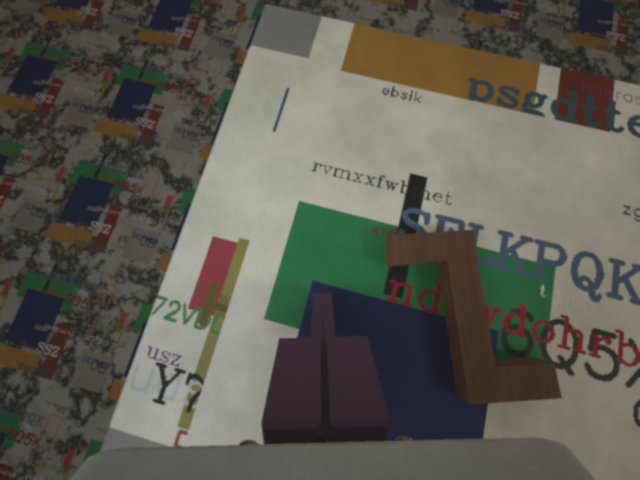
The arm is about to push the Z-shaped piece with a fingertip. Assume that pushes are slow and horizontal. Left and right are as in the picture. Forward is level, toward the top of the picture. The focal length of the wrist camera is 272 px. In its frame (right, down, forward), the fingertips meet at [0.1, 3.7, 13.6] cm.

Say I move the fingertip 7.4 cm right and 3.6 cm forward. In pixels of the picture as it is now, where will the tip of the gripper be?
[464, 242]

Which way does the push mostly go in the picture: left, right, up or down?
right

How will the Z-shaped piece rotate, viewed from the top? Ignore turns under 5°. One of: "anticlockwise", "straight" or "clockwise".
clockwise

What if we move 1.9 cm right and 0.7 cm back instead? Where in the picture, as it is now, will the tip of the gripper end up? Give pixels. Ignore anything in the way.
[361, 327]

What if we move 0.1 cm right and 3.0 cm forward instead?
[324, 255]

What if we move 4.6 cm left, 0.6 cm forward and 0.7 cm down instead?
[235, 301]

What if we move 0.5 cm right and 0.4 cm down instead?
[332, 313]
